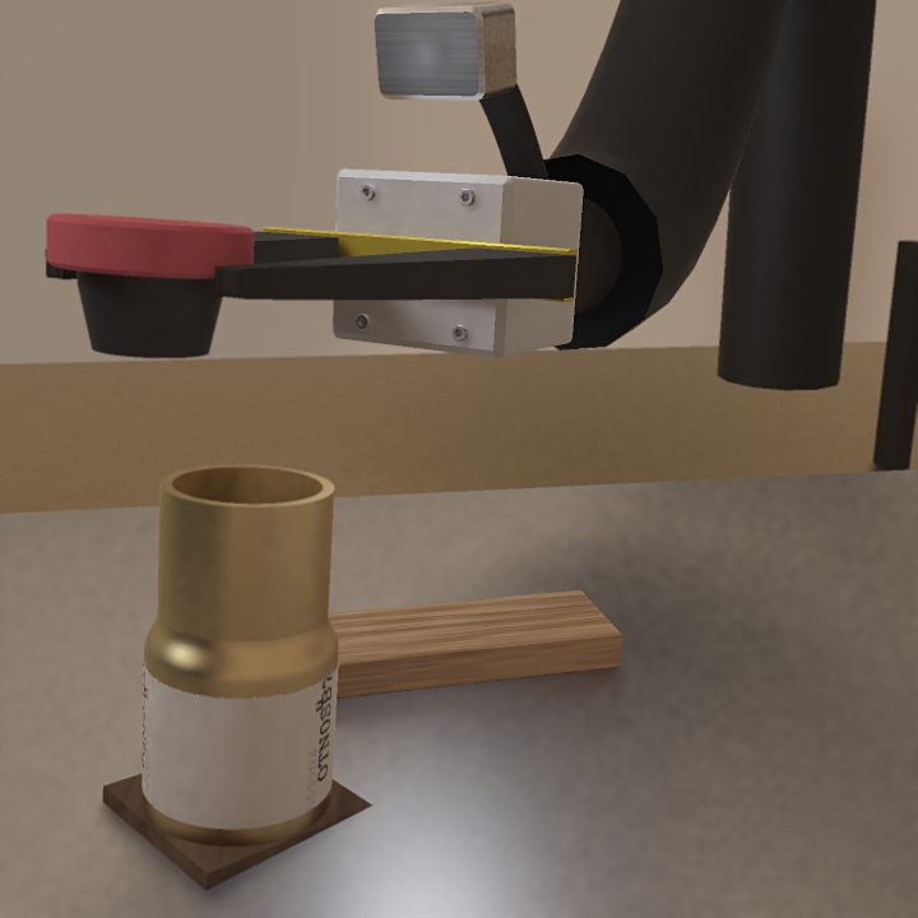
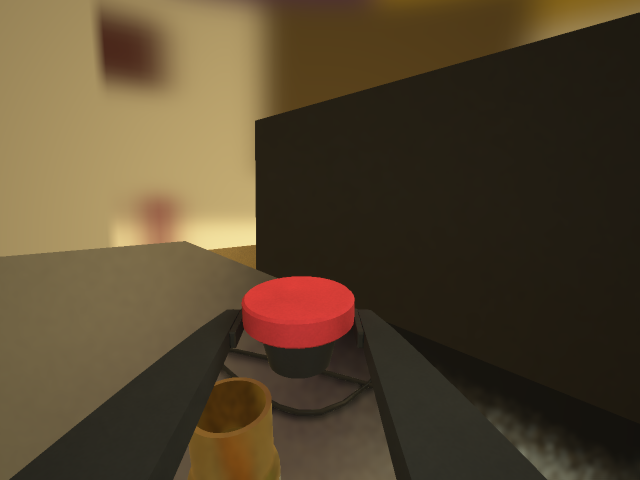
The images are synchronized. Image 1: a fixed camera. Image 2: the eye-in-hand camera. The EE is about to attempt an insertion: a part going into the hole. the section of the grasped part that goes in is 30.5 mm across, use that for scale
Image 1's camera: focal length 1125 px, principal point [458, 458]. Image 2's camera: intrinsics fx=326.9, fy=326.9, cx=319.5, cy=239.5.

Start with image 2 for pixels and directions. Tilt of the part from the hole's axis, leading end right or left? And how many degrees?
0°
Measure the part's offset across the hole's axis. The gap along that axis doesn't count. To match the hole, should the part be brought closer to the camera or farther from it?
Farther
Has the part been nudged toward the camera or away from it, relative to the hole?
Toward it
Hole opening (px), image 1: [248, 484]
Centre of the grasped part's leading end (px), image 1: [151, 350]
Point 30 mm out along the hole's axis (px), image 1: [253, 340]
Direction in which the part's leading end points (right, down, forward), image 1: [-0.07, 0.97, 0.22]
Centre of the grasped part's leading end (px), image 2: [299, 358]
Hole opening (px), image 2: [229, 404]
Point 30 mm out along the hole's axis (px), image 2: [224, 341]
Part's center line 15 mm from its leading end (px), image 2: [299, 324]
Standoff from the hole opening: 24 mm
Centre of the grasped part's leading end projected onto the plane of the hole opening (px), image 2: [300, 409]
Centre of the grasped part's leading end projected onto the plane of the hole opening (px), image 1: [149, 457]
